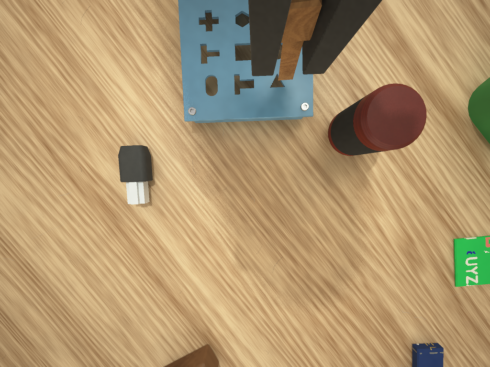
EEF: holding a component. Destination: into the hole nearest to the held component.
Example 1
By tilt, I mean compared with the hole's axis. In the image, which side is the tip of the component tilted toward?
Right
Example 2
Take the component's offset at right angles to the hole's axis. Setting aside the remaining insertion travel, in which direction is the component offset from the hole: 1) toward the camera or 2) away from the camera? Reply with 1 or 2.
2
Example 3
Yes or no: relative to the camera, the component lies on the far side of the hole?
Yes
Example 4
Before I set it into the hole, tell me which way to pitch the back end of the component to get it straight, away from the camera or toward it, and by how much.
Away from the camera by 2°
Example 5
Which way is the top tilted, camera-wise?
Toward the camera.
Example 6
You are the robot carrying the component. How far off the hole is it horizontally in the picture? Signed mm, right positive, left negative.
+3.1 mm
